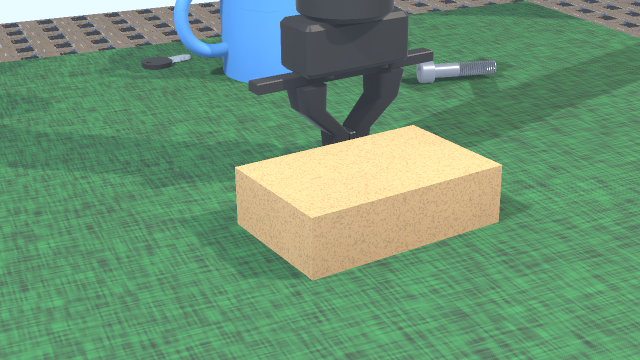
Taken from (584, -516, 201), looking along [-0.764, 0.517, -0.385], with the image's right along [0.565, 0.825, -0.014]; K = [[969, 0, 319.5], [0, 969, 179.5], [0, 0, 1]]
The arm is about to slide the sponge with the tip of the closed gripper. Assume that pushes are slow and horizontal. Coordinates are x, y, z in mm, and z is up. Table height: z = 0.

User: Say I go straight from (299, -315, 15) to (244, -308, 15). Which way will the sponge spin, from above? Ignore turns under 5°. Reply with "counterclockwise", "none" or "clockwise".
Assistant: clockwise
